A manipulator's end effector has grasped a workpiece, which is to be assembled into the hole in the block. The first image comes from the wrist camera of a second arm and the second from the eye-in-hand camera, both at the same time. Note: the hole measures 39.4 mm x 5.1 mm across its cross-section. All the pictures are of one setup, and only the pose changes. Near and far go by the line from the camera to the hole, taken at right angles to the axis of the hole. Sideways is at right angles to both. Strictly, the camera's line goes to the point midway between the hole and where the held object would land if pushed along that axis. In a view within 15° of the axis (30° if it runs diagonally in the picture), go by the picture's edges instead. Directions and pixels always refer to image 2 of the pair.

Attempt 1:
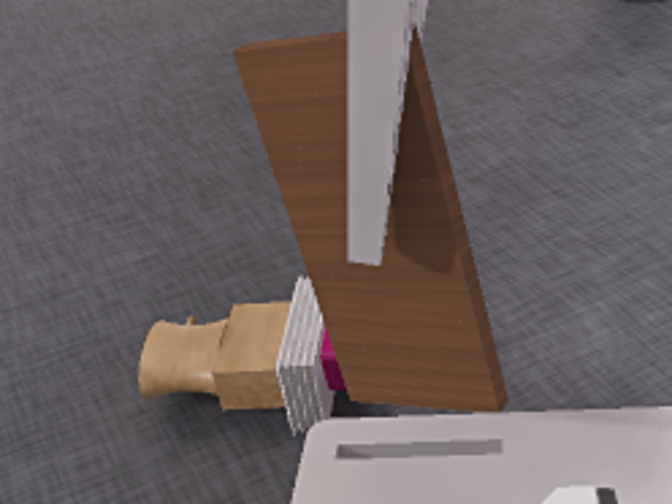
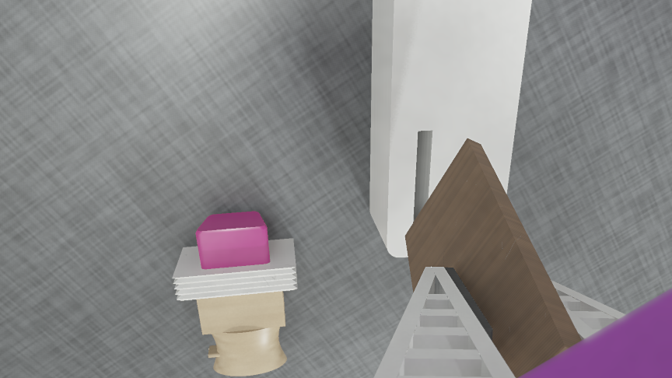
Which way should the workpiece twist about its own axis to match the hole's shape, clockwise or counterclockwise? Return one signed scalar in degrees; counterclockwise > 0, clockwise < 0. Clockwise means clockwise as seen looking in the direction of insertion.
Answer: 24

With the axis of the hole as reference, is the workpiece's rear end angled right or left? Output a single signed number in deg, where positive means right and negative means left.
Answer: -9

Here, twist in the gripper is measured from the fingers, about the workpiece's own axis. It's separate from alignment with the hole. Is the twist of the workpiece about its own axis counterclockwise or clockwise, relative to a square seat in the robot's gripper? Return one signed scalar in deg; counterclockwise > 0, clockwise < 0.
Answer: -24

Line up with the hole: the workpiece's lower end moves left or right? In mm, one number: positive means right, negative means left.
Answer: -1.3

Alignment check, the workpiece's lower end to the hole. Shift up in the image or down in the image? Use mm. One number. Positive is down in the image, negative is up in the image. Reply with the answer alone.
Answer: 3.6
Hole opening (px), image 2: (422, 186)
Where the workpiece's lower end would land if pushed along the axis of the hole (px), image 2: (426, 176)

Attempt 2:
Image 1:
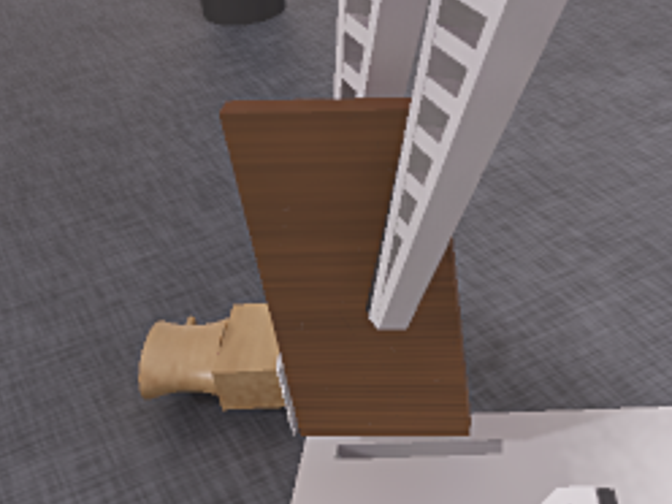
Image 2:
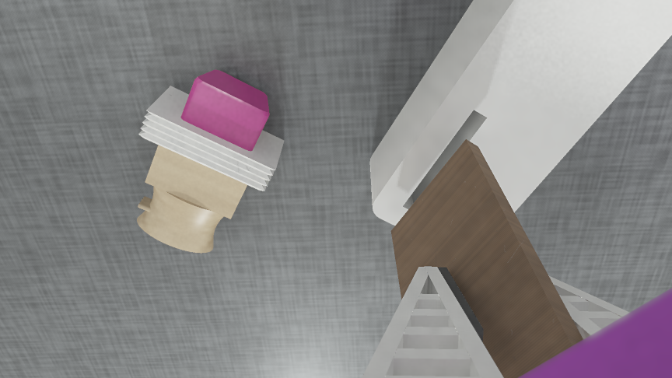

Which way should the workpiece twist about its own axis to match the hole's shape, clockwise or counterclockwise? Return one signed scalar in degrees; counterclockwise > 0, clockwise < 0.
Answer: 3

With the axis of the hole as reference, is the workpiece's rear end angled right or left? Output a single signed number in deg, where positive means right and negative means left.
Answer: 1

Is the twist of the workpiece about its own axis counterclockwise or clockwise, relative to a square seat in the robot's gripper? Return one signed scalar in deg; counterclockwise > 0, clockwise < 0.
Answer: -32

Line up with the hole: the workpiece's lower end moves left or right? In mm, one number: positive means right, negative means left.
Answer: 5.4

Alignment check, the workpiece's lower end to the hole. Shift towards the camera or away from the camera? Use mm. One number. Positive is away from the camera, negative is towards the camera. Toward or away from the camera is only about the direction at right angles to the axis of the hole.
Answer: -4.4
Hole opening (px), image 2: (442, 164)
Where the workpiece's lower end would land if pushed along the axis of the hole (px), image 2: (429, 180)

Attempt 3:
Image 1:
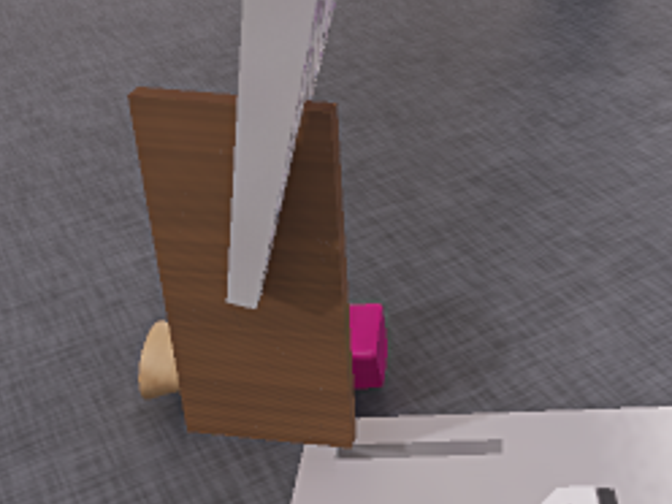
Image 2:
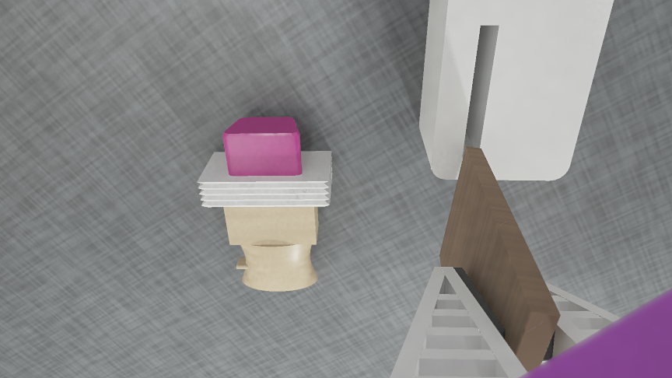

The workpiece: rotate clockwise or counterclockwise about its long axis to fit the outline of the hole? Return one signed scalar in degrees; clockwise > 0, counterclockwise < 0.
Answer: -6

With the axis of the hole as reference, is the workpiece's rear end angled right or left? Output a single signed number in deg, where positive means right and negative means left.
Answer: -1

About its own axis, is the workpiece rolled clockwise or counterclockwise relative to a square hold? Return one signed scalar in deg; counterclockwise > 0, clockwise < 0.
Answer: -7

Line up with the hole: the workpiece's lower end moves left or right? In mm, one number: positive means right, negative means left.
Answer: 19.0

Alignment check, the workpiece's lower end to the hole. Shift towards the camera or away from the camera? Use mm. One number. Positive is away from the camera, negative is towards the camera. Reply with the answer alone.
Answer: -28.8
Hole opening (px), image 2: (479, 96)
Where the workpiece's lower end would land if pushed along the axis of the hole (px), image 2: (456, 197)

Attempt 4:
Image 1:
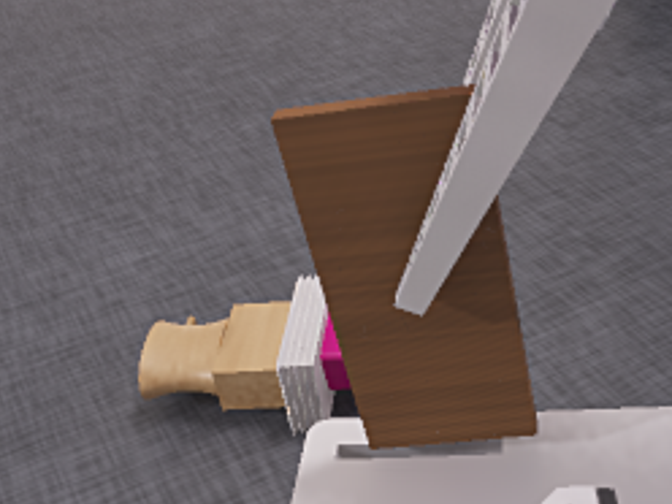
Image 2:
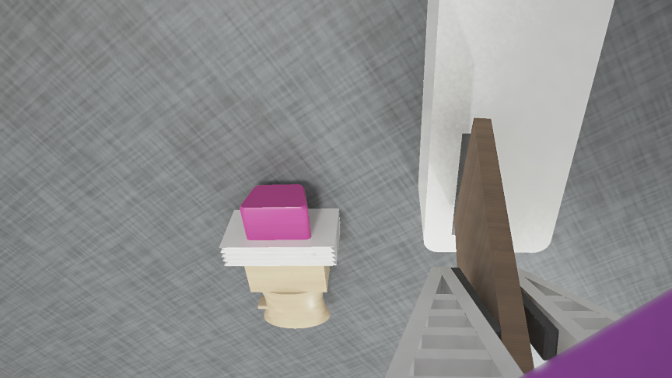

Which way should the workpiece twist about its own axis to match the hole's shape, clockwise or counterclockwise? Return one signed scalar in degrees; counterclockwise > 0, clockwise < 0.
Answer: 3

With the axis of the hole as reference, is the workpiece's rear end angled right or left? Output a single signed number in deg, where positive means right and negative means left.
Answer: -5

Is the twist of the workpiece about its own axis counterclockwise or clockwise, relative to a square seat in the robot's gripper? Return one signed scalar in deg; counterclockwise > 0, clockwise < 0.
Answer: 1

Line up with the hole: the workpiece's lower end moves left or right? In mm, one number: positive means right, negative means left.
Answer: -3.1

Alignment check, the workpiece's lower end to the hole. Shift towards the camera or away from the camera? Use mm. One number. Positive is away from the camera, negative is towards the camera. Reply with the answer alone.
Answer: 8.0
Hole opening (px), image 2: (464, 187)
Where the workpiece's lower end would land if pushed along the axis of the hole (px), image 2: (469, 165)

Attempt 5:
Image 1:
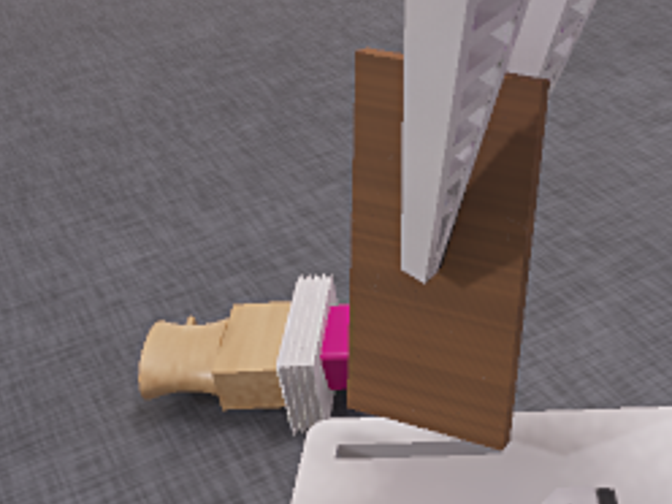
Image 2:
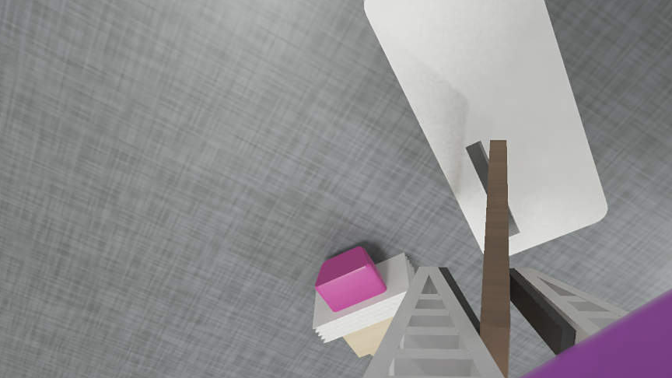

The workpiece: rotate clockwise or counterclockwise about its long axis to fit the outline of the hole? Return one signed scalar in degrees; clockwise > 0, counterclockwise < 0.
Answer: -21

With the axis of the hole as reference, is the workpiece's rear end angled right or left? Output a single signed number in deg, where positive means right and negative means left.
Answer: -12

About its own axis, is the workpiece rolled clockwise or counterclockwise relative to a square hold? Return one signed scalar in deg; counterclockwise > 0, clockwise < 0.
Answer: 7

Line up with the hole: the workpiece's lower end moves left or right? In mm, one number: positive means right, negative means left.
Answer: 0.0

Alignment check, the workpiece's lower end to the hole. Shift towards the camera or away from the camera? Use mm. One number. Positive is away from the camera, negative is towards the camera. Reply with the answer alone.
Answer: 2.6
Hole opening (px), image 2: (494, 192)
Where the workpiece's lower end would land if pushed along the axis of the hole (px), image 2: (491, 186)
